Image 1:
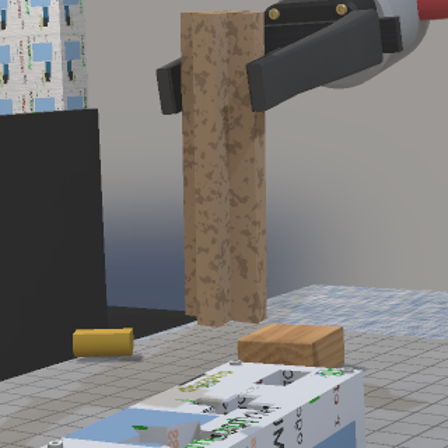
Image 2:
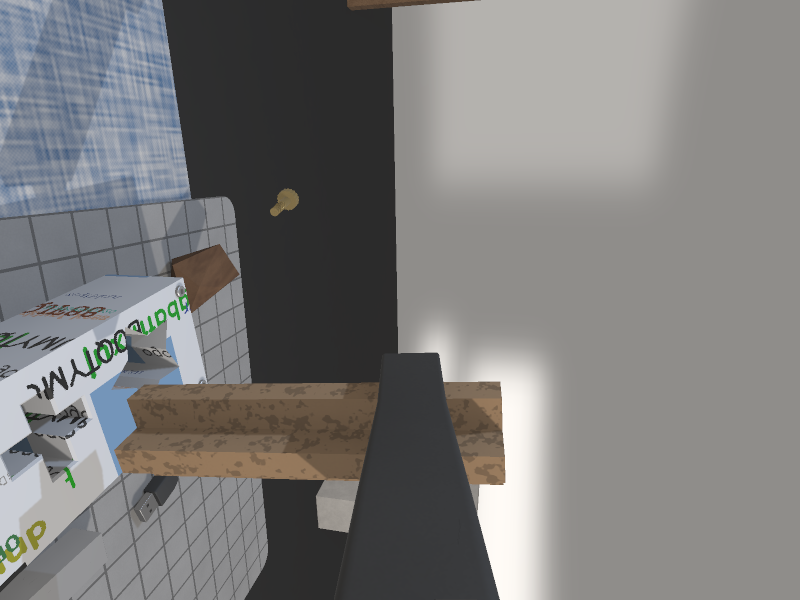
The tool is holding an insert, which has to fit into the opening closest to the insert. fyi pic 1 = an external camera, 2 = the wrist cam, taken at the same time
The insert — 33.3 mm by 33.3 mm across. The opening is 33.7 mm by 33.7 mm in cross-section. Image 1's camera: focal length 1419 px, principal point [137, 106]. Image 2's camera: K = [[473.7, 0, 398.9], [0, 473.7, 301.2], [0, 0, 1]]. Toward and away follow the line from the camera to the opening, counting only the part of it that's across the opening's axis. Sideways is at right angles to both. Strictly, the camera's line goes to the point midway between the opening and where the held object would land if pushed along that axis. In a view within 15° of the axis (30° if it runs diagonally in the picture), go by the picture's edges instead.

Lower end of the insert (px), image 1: [225, 316]
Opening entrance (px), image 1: [231, 404]
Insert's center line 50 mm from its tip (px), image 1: [224, 198]
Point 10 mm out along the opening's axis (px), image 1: [230, 380]
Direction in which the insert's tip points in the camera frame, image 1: [0.02, 0.99, 0.11]
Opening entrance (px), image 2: [51, 434]
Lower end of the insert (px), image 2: [149, 430]
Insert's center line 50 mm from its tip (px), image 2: [277, 431]
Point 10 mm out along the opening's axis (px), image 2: [73, 437]
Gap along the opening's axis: 38.3 mm
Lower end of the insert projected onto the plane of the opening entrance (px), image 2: [62, 420]
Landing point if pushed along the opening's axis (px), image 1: [229, 407]
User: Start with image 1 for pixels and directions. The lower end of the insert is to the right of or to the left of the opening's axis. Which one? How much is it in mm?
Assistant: Left, 0.7 mm
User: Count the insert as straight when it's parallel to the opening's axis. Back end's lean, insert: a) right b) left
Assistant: a
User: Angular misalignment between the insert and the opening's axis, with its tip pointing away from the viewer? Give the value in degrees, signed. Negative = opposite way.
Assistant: +5
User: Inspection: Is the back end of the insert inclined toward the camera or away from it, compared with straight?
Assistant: The back end is inclined 5° toward the camera.
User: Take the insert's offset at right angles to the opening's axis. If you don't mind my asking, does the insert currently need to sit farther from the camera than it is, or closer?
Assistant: farther
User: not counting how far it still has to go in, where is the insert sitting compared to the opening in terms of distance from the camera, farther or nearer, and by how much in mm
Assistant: nearer, 6.4 mm
